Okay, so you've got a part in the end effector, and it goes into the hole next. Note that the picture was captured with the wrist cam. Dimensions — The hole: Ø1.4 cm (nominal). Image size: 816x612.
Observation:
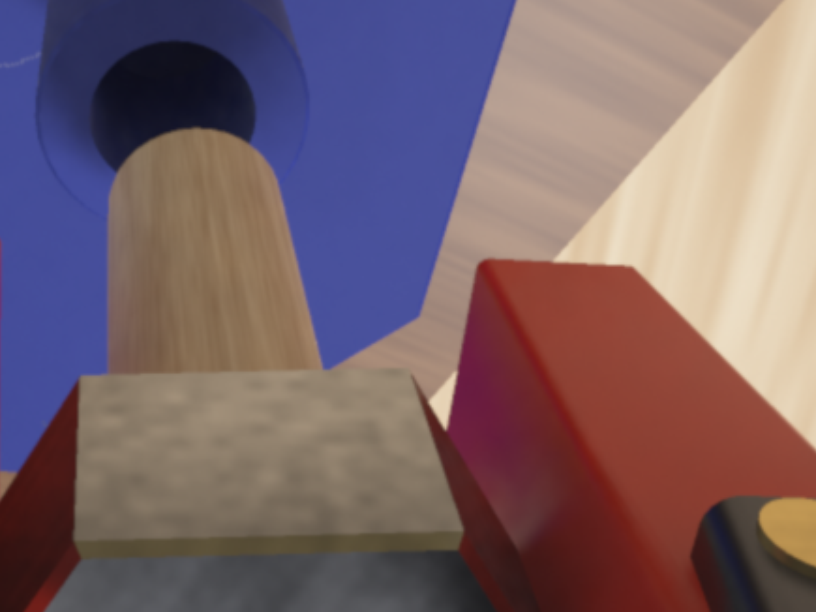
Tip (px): (194, 207)
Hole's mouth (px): (172, 118)
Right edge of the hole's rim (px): (255, 110)
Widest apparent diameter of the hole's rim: 167 px
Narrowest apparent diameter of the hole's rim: 150 px
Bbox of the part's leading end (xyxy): [109, 129, 280, 280]
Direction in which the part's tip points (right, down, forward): [-0.02, -0.51, 0.86]
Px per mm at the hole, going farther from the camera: 10.8
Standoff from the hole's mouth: 10 mm
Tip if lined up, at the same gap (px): (177, 175)
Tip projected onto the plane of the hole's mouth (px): (188, 149)
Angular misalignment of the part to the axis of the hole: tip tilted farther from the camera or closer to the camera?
Farther
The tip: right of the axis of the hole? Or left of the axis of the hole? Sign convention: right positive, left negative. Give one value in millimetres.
1
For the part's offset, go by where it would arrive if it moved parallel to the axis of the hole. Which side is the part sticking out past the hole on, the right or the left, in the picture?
right
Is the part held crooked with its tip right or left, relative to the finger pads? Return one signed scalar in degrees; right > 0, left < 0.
-1
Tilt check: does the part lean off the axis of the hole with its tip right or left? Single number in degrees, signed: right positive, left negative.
0
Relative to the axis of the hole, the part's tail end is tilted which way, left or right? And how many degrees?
0 degrees
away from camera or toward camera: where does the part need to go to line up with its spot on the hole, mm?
toward camera, 3 mm
